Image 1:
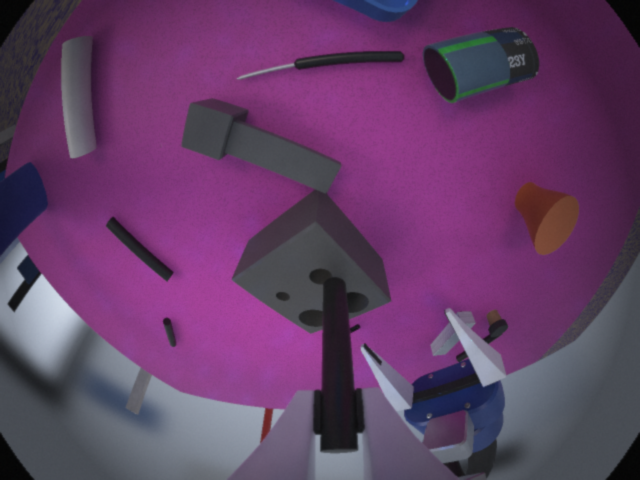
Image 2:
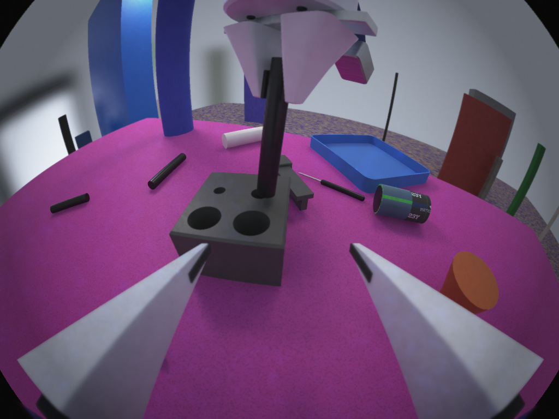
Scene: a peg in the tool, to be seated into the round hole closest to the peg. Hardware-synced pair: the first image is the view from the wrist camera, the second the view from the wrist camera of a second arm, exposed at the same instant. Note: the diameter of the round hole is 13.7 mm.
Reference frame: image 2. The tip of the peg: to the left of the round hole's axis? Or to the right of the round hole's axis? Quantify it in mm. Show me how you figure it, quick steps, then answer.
Tip at (265, 193), round hole at (260, 193)
Gap along the axis ≈ 5.1 mm
Pushed straight in, it lands at (265, 199)
Its miss has a component of 5.6 px right
Scale that way ≈ 1.38 px/mm
Offset = 5.6 / 1.38 = 4.1 mm
Answer: 4.1 mm right
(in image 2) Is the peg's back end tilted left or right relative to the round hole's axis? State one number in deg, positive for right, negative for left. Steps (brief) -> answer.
Tip at (265, 193)
50 mm back along its center line: (274, 121)
If it were straight, that would be at (266, 121)
The difference has a component of 8.5 px right
At about 1.72 px/mm, that's 8.5 / 1.72 = 4.9 mm
Its back end leans asin(4.9 / 50) = 6° that way, so its tip points left
Answer: +6
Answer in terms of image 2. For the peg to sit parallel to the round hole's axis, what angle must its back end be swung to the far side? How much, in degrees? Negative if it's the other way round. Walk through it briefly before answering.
If it were straight, the peg would be seen about 56° from end-on
It's seen about 59° from end-on
Its back end leans 59 - 56 = 3° to the far side, so its tip points to the near side
Answer: -3
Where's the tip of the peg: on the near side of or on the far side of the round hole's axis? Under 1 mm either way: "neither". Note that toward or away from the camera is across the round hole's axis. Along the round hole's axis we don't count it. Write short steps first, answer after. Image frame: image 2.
Image 2: tip at (265, 193), round hole at (260, 193)
Image 1: tip at (334, 285), round hole at (320, 276)
Let g be the gap along the axis, d the offset away from image 2's camera, and s the offset to the right in image 2
s ≈ 4.1 mm
In image 2 it looks 0.1 mm out along the axis: 0.83 g + 0.56 d - 0.01 s = 0.1
In image 1 it looks 4.6 mm out along the axis: 0.73 g - 0.43 d - 0.53 s = 4.6
Solving: g = 5.0 mm, d = -7.2 mm
Answer: Near side
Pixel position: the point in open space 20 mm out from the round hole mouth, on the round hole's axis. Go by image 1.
(319, 304)
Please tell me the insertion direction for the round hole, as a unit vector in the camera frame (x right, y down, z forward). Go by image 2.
[-0.04, 0.78, 0.62]
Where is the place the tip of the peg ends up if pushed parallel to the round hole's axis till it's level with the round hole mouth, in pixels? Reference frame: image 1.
(334, 279)
